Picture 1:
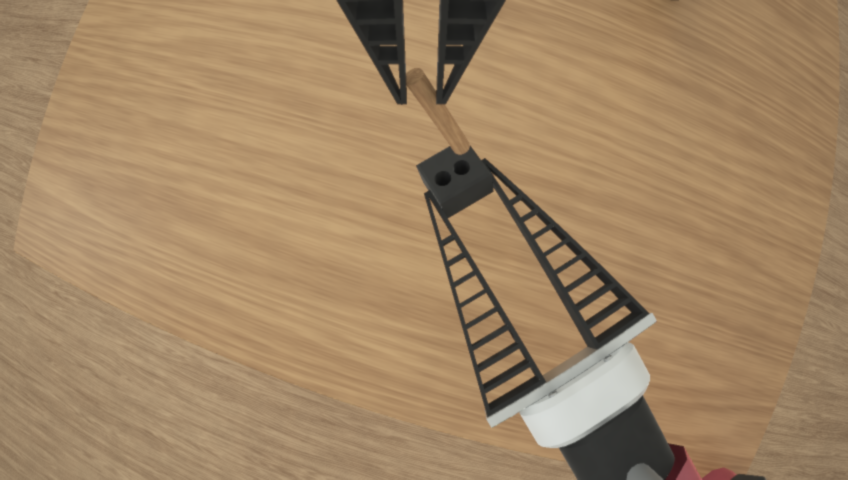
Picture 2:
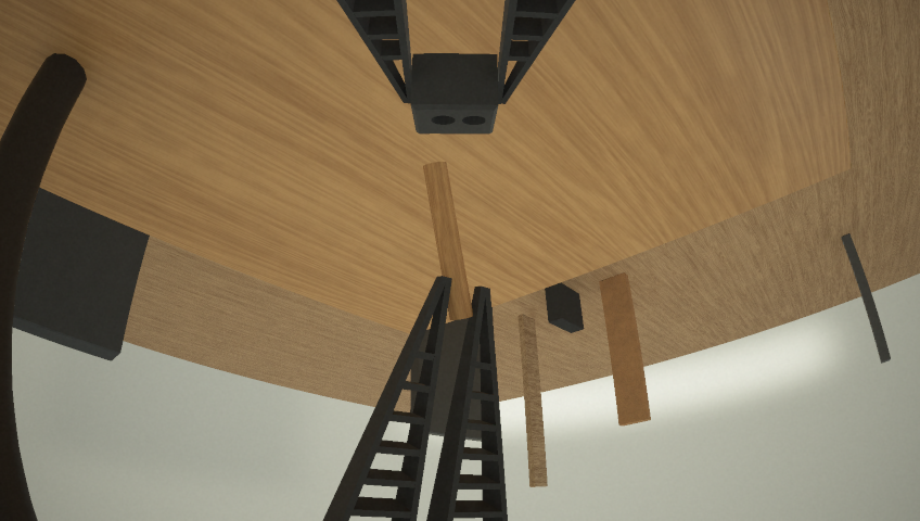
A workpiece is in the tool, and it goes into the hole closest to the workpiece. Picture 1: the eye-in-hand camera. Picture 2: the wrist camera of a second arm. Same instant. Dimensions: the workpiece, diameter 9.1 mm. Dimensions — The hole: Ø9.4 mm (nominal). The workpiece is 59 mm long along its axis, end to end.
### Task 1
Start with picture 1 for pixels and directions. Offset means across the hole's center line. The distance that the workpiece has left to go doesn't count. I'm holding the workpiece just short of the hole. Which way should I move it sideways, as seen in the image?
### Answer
Left.
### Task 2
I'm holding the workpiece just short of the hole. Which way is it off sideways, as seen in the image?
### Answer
Right.
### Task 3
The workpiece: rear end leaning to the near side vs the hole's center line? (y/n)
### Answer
No
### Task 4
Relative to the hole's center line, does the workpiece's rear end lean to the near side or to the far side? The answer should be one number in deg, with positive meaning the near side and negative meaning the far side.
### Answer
-4
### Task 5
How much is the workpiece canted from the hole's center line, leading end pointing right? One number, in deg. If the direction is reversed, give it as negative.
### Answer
+12
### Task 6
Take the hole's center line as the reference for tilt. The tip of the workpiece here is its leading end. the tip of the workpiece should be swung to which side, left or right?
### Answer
left
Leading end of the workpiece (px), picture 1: (461, 146)
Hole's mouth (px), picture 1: (461, 167)
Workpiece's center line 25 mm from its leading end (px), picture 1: (443, 120)
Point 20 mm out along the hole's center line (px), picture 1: (456, 148)
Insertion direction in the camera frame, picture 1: [0.19, 0.33, 0.92]
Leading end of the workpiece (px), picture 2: (434, 164)
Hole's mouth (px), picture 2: (443, 120)
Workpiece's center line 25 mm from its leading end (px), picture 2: (446, 229)
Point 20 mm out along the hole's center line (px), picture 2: (442, 169)
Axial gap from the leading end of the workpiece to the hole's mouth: 18 mm
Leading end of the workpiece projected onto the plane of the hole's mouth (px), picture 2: (435, 121)
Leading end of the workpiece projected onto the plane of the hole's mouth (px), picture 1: (465, 163)
